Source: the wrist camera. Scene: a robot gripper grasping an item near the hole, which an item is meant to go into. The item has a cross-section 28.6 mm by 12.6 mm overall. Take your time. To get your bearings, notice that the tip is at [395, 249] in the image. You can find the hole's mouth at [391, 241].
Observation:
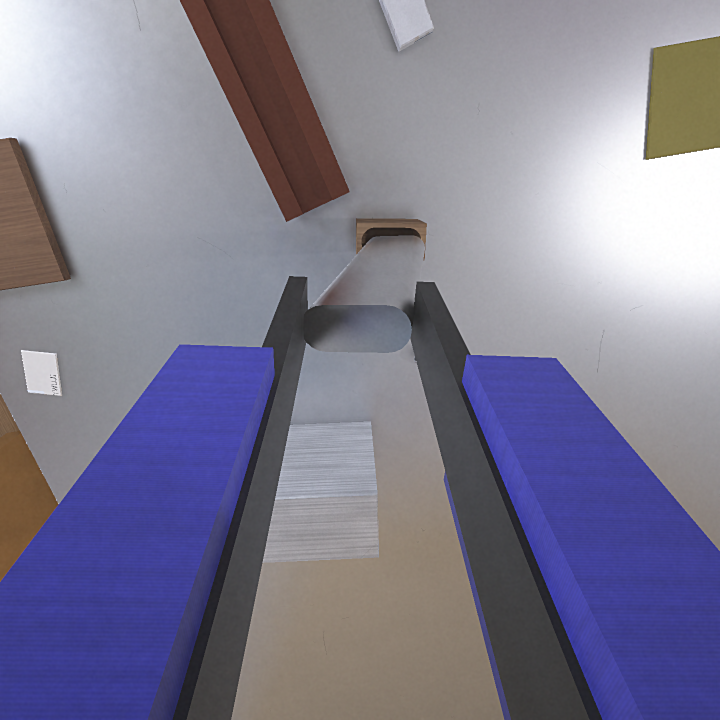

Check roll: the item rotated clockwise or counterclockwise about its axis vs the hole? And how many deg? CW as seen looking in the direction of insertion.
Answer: counterclockwise, 3.3 degrees
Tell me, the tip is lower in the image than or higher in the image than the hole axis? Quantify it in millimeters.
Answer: lower, 3.1 mm
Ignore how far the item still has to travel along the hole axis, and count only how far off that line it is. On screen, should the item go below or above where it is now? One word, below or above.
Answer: above
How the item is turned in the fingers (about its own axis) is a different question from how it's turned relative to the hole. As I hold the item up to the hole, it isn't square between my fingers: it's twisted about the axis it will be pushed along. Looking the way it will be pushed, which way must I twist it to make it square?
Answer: Clockwise
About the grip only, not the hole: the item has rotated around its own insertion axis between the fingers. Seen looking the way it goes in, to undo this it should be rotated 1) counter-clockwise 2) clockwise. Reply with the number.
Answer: 2
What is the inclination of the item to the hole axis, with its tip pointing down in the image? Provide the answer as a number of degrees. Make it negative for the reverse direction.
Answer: -2.7
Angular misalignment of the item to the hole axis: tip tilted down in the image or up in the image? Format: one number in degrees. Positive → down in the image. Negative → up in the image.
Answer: -2.7
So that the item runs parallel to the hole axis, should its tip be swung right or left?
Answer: left
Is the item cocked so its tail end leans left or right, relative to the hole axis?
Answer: left
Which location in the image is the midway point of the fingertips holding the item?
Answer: [360, 307]
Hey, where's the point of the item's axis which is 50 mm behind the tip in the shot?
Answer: [383, 272]
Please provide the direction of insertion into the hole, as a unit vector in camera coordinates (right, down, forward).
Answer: [-0.02, -0.37, 0.93]
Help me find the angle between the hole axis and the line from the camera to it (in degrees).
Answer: 8.4 degrees
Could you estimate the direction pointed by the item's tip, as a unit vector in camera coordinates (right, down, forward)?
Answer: [0.16, -0.40, 0.90]
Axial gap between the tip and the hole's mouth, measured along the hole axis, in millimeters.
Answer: Hard to tell when looking along the axis: probably 0 to 8 mm. A look from the side would settle it.
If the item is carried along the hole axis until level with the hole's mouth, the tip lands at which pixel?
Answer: [394, 248]
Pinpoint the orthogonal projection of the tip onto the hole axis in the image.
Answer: [392, 242]
